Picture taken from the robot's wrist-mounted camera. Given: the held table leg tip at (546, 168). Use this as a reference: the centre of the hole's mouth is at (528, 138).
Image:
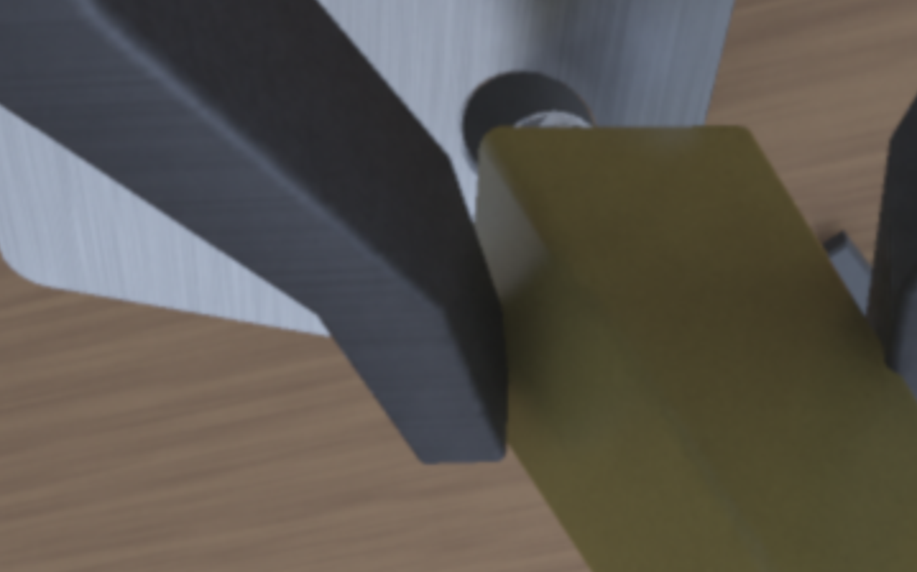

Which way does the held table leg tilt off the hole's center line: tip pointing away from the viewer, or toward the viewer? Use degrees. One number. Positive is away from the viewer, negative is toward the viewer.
7
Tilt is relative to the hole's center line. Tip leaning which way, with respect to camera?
Away from the camera.
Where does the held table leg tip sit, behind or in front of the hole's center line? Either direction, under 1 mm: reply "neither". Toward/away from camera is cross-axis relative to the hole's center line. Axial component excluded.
neither
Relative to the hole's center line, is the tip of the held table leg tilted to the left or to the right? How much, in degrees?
Left, 22 degrees
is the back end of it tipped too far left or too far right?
right
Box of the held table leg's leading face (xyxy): [491, 113, 599, 220]
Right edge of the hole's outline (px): (594, 152)
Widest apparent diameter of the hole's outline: 138 px
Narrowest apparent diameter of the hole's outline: 120 px
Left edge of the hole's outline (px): (461, 124)
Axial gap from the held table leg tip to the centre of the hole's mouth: 5.5 mm
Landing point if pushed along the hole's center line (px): (549, 144)
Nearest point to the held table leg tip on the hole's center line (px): (524, 163)
